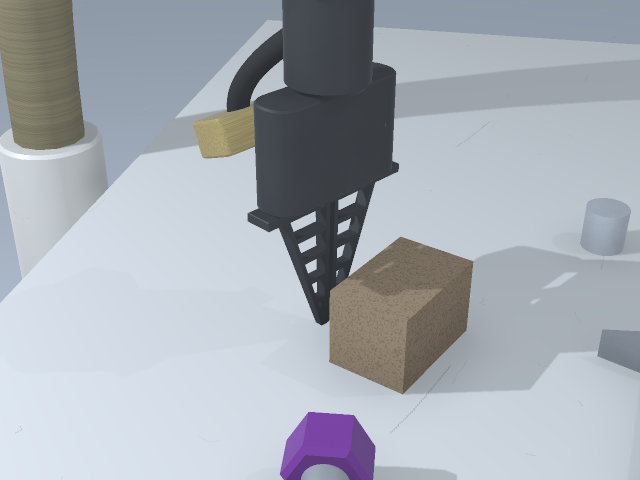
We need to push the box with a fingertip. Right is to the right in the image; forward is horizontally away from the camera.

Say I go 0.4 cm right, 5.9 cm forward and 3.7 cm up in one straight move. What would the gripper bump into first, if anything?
Nothing
